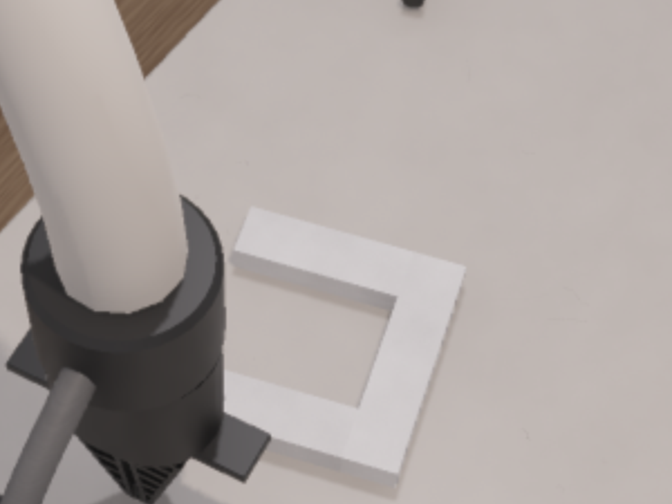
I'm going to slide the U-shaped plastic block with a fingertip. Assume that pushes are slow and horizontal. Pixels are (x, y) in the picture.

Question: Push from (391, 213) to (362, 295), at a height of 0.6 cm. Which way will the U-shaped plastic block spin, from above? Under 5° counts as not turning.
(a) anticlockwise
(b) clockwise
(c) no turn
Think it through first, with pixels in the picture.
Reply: In the picture, it goes mostly down.
The center of mass is at (340, 348).
The push's line passes through the center of mass.
Pushing down, through the center of mass, slides it with almost no turn.
Answer: c
